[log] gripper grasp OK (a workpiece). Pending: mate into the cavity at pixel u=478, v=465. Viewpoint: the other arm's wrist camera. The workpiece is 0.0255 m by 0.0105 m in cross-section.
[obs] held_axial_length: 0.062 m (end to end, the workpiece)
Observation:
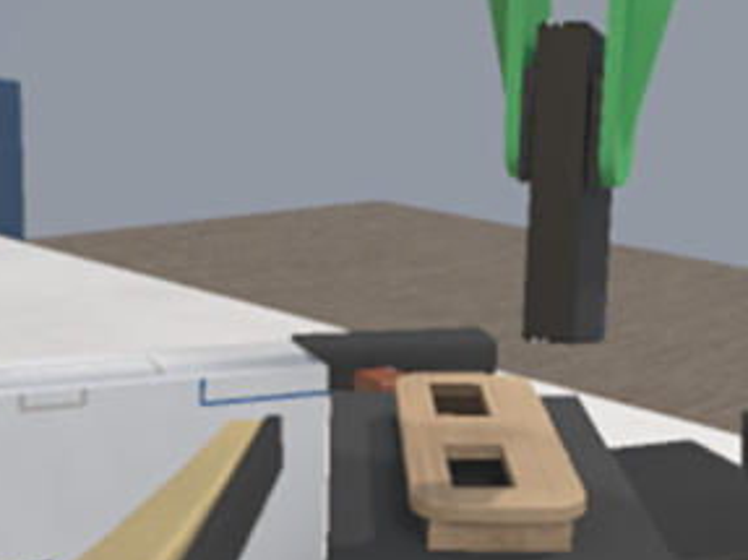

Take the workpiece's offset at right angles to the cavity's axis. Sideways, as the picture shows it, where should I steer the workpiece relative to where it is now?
Further left
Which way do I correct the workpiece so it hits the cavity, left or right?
left
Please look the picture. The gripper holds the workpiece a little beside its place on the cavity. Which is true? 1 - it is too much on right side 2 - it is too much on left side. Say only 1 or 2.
1
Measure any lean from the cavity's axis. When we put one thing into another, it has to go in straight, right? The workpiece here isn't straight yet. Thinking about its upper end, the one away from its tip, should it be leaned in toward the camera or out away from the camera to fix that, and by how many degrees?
In toward the camera, 12.2 degrees.
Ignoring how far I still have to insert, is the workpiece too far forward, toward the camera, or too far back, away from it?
It's too far forward.
